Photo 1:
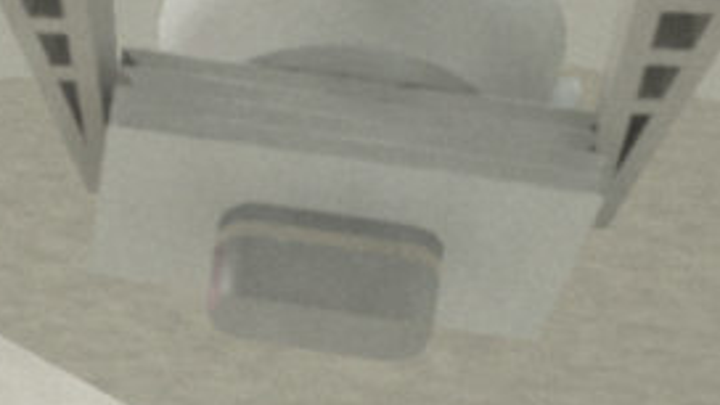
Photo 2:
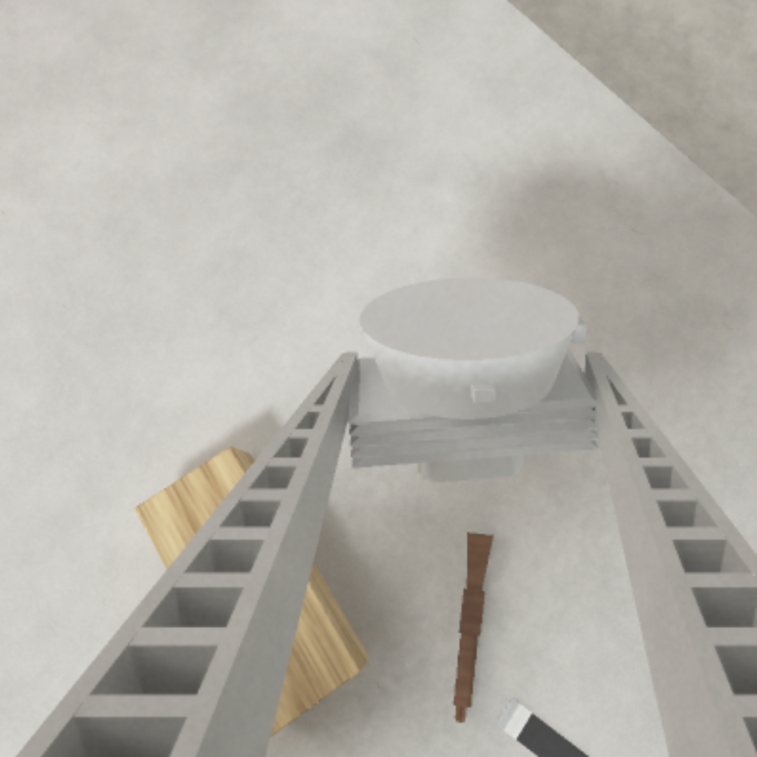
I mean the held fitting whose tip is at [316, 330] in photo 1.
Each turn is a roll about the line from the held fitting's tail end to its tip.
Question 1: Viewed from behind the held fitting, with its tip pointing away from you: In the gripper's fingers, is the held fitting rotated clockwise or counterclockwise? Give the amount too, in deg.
8° counterclockwise
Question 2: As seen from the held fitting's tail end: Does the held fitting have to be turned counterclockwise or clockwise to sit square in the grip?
Clockwise
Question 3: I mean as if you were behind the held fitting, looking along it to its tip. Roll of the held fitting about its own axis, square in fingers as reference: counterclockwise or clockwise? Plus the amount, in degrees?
8° counterclockwise
